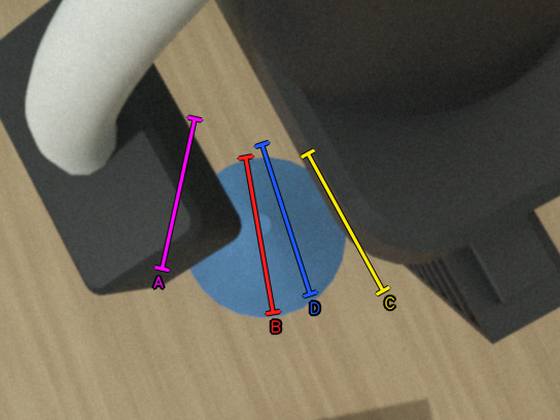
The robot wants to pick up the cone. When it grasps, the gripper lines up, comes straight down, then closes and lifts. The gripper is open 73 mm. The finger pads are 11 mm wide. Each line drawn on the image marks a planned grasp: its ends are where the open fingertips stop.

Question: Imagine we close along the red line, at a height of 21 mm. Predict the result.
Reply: It slips out of the fingers as they lift.
